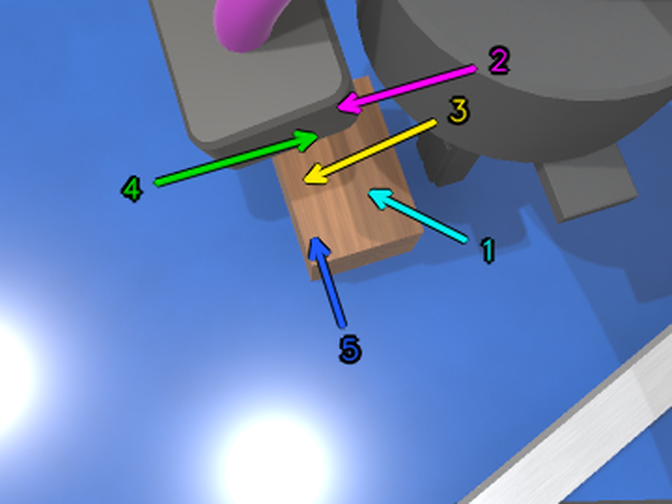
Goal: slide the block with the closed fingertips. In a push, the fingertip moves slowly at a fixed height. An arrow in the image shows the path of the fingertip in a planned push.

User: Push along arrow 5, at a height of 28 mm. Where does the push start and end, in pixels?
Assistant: From [342, 325] to [315, 241]

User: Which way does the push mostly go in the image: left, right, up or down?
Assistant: up

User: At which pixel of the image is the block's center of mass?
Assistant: [338, 181]

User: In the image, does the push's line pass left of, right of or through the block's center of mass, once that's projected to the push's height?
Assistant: Left of it

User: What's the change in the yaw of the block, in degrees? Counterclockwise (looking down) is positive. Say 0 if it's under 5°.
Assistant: -13
